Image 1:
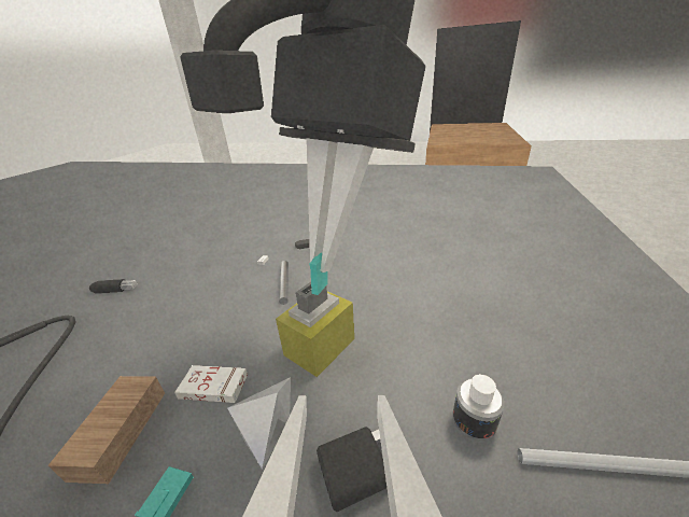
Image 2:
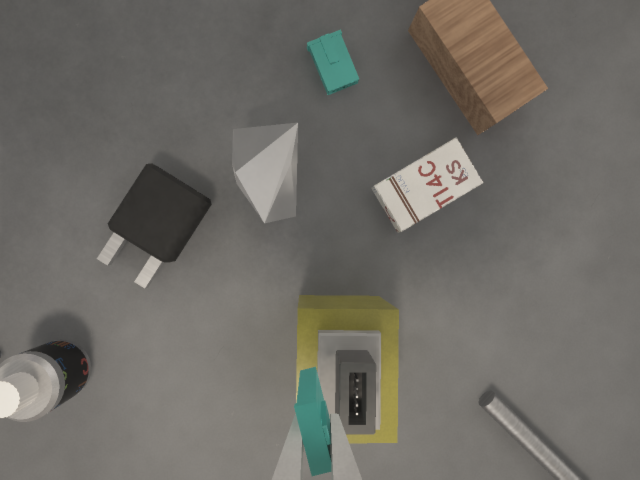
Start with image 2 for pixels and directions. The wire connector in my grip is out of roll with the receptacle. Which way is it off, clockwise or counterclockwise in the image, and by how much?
Counterclockwise, by 15°.
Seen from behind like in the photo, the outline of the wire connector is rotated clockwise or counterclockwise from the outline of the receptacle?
counterclockwise
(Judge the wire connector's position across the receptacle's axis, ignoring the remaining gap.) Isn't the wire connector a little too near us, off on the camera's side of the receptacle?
Yes
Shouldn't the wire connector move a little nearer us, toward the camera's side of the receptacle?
No
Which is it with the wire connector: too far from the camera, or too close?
Too close to the camera, 8 mm.
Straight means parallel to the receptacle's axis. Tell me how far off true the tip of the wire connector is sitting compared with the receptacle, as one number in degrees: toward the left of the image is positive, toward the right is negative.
-2°
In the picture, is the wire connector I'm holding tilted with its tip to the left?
No
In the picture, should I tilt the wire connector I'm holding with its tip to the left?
Yes
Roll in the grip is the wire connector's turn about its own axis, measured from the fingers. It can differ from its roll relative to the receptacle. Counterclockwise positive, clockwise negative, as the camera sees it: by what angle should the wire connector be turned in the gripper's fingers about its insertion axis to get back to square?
-14°
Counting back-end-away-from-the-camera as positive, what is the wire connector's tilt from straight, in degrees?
3 degrees
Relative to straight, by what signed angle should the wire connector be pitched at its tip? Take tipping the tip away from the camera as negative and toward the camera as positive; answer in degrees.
-3°
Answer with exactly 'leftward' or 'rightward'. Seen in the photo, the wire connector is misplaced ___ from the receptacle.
leftward
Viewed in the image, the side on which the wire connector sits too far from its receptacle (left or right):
Left
